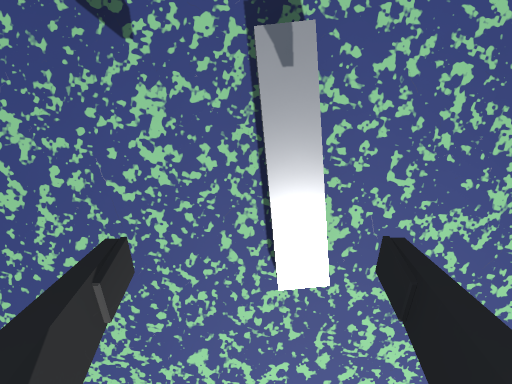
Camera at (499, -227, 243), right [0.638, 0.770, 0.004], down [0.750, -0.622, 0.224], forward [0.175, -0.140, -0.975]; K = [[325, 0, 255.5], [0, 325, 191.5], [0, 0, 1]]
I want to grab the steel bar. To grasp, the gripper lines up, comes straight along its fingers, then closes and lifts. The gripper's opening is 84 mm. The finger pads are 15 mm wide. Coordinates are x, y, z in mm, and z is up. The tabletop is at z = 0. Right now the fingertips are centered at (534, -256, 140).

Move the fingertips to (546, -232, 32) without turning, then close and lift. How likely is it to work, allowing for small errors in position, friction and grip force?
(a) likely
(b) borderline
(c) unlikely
b
